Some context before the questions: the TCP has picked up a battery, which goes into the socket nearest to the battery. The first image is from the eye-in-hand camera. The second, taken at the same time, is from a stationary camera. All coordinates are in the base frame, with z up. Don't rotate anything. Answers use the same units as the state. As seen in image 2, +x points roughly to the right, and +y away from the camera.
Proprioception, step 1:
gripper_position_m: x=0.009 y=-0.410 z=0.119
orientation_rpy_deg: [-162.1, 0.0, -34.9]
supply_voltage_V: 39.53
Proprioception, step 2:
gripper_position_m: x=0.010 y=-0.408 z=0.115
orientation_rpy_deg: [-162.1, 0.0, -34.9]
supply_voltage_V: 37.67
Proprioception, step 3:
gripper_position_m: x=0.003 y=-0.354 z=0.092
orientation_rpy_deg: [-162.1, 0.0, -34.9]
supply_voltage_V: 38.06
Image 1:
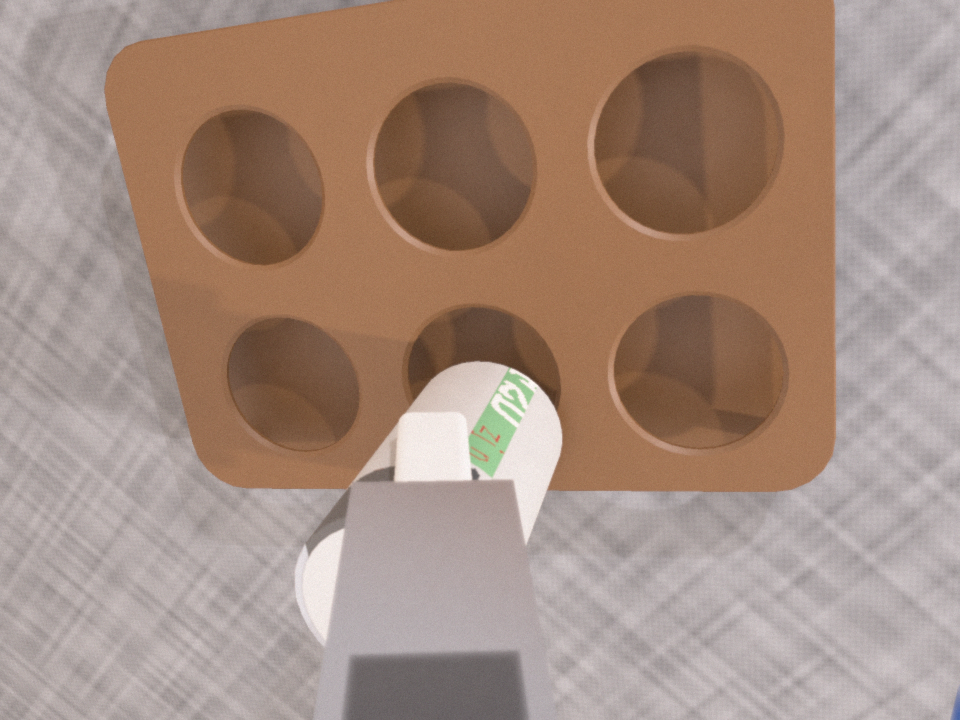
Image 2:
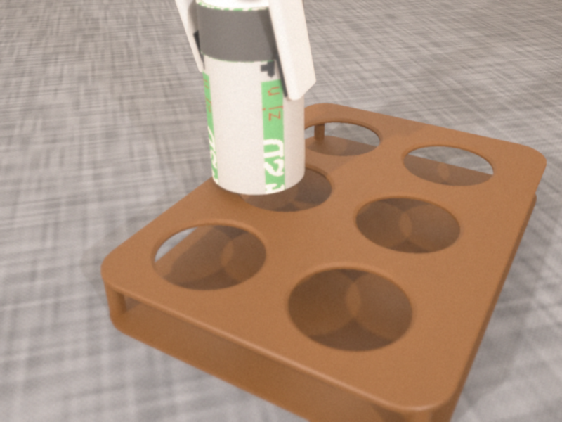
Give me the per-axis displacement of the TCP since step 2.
x=-0.007 y=0.054 z=-0.023

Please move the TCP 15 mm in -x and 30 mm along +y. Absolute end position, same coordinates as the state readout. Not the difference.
x=-0.012 y=-0.324 z=0.092

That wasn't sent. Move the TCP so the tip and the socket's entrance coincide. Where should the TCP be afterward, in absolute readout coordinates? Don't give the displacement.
x=0.013 y=-0.358 z=0.089
